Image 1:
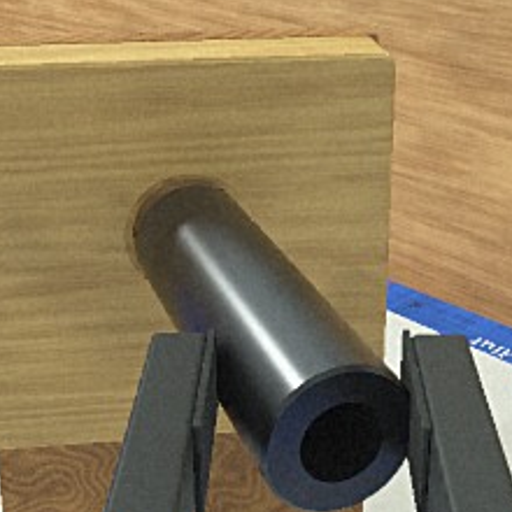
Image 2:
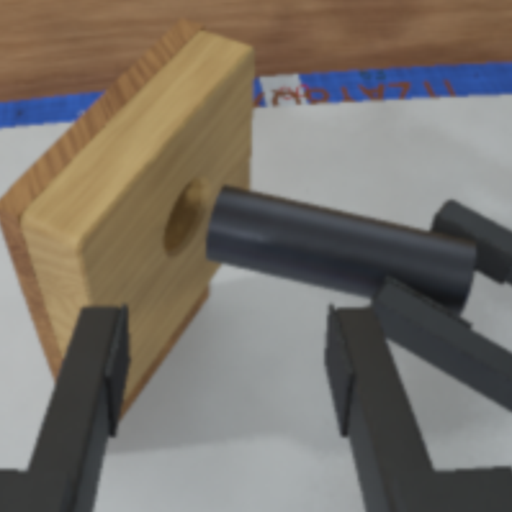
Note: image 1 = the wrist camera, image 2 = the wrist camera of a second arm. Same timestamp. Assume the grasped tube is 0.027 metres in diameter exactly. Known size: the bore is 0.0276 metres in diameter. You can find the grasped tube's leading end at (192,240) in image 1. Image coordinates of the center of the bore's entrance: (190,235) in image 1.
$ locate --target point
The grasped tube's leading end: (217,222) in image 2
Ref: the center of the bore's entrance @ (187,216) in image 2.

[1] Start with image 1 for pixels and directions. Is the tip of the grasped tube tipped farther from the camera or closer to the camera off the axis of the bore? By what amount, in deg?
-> Closer, 2 degrees
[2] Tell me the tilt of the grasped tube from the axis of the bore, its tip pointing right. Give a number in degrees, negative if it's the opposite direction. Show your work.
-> Tip at (192,240)
50 mm back along its center line: (264,337)
If it were straight, that would be at (207,342)
The difference has a component of 57.0 px right
At about 5.33 px/mm, that's 57.0 / 5.33 = 10.7 mm
Its rear end leans asin(10.7 / 50) = 12° that way, so its tip points left
Final answer: -12
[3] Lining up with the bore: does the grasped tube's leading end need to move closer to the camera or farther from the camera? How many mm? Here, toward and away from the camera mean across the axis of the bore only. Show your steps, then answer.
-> Image 1: tip at (192,240), bore at (190,235)
Image 2: tip at (217,222), bore at (187,216)
Let g be the gap along the axis, d the offset away from image 1's camera, and s the offset to the right in image 1
s ≈ 0.3 mm
In image 1 it looks 1.2 mm out along the axis: 0.38 g + 0.92 d = 1.2
In image 2 it looks 10.3 mm out along the axis: 0.93 g + 0.31 d + 0.18 s = 10.3
Solving: g = 12.3 mm, d = -3.8 mm
Final answer: Farther, 3.8 mm
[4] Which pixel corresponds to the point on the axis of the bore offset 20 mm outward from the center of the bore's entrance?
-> (195,269)
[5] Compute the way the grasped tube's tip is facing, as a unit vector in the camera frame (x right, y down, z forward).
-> [-0.34, -0.34, 0.88]
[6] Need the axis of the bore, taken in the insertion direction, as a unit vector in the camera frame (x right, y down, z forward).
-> [-0.13, -0.35, 0.93]
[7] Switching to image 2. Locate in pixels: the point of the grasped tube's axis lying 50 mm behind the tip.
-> (360,256)
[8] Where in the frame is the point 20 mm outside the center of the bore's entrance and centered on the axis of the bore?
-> (237,238)
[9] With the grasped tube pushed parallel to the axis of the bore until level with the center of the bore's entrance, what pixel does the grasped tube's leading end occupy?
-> (186,209)
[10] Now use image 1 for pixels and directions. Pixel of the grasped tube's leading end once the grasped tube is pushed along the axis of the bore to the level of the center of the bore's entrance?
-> (189,221)
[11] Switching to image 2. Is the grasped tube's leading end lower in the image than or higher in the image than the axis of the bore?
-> Higher
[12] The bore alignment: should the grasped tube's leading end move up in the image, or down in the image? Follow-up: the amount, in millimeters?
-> Down, 2.2 mm
